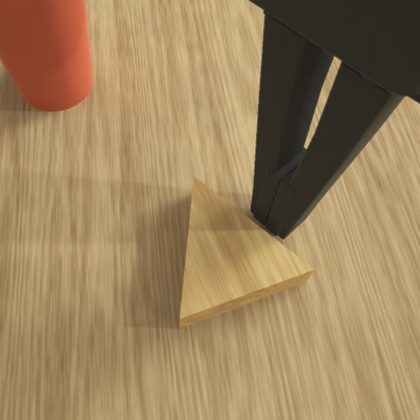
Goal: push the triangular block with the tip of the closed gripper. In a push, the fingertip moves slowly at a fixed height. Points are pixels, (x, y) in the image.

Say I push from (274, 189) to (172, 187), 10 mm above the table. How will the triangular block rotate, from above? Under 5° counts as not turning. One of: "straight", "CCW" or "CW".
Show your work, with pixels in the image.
In the image, it goes mostly left.
The center of mass is at (227, 257).
The push's line passes above the center of mass.
Pushing left, above the center of mass, turns it counterclockwise.
Answer: CCW
